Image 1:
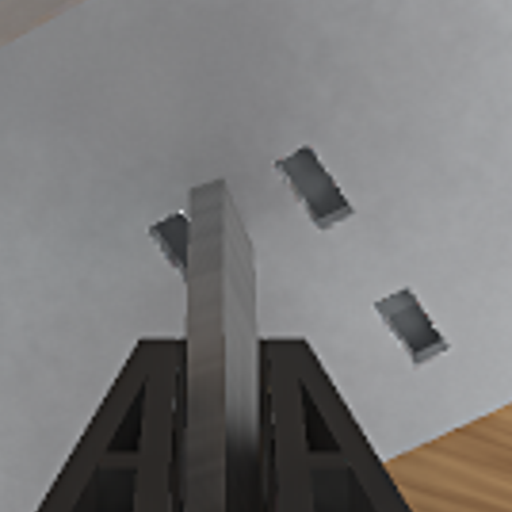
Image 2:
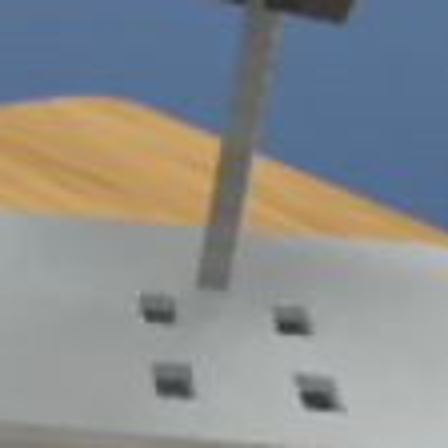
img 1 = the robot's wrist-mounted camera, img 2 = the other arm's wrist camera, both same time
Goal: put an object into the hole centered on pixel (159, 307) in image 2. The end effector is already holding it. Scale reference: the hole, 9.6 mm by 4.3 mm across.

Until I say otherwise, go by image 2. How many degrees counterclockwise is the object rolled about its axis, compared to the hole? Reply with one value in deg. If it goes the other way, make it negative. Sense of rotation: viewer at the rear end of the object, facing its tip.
-11

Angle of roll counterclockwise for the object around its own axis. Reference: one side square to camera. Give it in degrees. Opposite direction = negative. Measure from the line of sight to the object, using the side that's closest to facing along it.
-1

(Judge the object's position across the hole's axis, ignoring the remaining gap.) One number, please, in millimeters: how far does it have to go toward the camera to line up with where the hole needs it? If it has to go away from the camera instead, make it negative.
+4.5 mm

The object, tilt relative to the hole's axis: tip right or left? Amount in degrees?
2° left

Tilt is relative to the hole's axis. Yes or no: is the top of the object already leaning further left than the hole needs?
no

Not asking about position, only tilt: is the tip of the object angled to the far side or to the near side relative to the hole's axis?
Near side

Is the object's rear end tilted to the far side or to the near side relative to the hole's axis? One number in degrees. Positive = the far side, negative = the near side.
3

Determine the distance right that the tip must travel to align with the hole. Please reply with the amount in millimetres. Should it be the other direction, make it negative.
-5.9

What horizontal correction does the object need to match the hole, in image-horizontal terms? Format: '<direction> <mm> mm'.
left 5.9 mm

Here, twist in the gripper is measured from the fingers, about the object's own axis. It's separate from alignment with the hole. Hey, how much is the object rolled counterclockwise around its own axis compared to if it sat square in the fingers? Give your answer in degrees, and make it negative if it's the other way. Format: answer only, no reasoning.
21
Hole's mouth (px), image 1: (188, 253)
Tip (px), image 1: (222, 218)
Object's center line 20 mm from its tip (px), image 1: (222, 330)
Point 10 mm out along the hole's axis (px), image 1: (186, 311)
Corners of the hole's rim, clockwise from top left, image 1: (147, 230), (181, 212), (228, 276), (195, 293)
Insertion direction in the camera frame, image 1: [0.02, -0.41, 0.91]
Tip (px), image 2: (214, 279)
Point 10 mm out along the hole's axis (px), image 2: (170, 228)
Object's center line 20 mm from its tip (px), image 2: (243, 116)
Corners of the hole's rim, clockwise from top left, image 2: (138, 291), (173, 294), (180, 324), (144, 321)
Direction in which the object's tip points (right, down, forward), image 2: [-0.09, 0.93, 0.34]
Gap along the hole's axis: 2.8 mm
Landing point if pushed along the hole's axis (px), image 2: (210, 301)
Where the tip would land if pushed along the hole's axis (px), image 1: (222, 203)

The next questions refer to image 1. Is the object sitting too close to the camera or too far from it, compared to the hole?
Too close

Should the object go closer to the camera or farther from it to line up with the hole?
Farther
